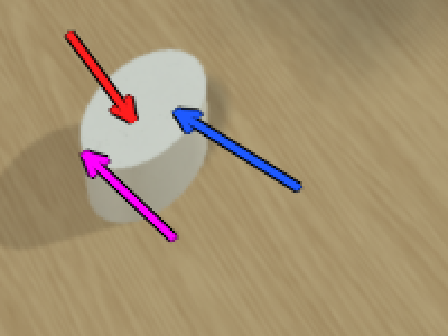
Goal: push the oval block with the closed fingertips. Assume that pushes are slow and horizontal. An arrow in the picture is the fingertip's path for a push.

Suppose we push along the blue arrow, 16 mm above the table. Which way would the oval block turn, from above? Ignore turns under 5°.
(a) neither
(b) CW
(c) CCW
c
